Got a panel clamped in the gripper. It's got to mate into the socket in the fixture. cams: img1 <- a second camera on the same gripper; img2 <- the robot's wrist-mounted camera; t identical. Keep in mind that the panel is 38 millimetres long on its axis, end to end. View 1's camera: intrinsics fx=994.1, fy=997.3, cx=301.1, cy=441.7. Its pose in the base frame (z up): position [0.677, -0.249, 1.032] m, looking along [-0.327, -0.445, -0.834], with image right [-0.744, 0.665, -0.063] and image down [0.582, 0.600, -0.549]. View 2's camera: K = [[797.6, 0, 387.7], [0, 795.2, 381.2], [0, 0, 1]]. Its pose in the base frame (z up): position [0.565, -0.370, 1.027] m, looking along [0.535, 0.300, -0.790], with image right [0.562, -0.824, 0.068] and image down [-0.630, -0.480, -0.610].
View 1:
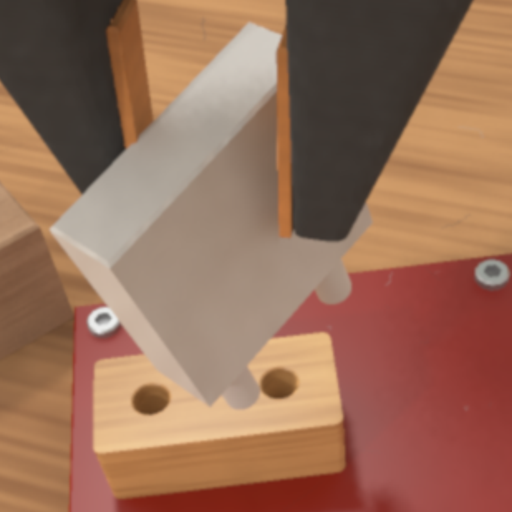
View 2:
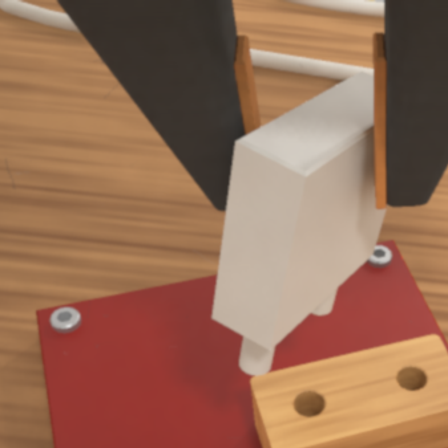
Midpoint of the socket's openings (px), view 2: (361, 390)
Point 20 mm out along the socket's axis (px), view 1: (194, 298)
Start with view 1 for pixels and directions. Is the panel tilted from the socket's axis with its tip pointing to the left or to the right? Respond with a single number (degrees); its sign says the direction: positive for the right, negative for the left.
13
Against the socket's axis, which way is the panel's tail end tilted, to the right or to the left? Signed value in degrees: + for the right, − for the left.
-13
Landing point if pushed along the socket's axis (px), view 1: (297, 403)
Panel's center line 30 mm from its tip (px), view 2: (324, 170)
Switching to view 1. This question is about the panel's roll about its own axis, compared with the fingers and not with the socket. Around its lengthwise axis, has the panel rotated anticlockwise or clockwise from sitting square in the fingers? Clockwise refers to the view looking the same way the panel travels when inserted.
Clockwise
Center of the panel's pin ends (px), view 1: (290, 343)
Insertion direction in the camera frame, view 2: [-0.07, 0.61, 0.79]
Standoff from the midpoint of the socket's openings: 13.6 mm
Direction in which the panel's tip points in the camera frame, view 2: [-0.25, 0.70, 0.67]
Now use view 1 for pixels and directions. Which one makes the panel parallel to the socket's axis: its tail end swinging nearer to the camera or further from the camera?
Further
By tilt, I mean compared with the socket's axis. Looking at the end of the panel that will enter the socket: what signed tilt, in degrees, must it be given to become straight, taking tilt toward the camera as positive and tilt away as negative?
3°
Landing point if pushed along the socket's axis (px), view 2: (290, 387)
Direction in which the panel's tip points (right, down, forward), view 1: [0.27, 0.45, 0.85]
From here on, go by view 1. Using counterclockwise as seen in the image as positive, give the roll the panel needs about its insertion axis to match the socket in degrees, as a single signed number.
-42
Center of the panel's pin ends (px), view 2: (287, 336)
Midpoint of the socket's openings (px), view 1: (215, 390)
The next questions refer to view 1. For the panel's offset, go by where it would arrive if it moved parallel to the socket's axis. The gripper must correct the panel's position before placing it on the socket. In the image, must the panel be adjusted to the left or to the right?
To the left
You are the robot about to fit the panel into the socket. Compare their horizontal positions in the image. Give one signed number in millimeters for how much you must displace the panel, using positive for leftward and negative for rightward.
+11.3 mm
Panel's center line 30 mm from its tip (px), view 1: (210, 190)
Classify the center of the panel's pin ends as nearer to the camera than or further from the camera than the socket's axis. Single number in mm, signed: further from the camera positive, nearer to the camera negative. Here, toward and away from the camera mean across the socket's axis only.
-4.7
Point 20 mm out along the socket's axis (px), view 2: (366, 311)
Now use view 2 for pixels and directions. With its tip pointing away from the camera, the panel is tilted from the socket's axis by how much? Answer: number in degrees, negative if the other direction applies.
-8
